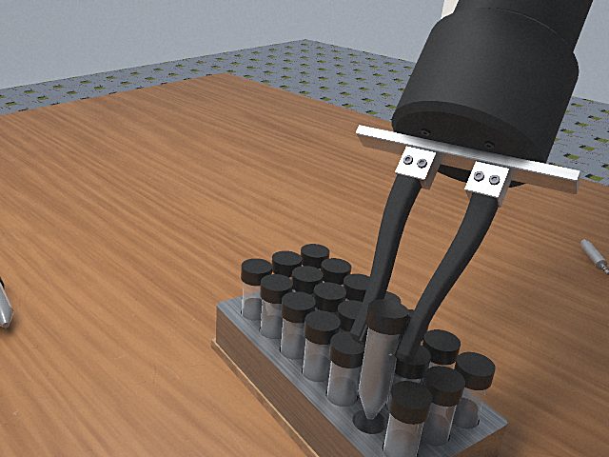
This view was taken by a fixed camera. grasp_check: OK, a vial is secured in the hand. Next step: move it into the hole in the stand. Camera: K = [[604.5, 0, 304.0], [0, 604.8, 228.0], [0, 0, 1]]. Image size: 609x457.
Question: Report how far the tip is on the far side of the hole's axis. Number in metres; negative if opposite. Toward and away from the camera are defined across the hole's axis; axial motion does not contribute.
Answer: 0.000
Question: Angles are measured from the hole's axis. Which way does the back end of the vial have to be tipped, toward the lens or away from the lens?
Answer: Toward the lens
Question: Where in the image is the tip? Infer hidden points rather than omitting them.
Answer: (370, 417)
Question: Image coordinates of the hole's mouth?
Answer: (369, 421)
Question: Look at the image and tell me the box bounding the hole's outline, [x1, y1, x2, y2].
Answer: [352, 409, 386, 434]
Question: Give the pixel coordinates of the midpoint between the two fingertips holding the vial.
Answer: (379, 350)
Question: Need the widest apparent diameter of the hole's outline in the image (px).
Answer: 35 px
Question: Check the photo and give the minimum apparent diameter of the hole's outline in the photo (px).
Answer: 24 px
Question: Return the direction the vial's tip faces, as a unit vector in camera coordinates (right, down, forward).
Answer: [-0.10, 0.94, 0.33]
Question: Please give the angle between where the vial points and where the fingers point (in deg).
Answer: 37°
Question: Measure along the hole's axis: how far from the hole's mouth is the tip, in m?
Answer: 0.003 m
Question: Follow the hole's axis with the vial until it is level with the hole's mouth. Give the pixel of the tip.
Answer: (369, 420)
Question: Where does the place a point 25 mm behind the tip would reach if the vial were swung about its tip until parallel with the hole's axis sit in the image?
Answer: (376, 378)
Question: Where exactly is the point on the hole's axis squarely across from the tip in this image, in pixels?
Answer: (370, 417)
